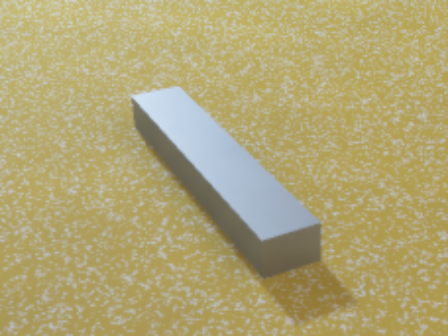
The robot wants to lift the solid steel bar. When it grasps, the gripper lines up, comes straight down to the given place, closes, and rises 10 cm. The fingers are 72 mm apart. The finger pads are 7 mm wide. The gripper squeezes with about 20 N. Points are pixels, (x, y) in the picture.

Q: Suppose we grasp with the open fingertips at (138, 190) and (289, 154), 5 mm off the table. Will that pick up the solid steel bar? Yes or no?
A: Yes
